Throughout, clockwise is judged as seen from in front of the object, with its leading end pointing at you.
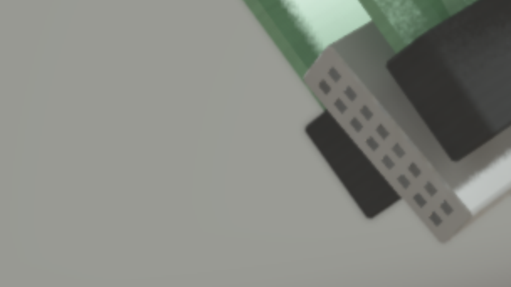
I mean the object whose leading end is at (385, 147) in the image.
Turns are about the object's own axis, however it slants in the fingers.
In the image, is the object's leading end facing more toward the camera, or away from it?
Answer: toward

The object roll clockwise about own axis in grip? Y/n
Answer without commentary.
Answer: no
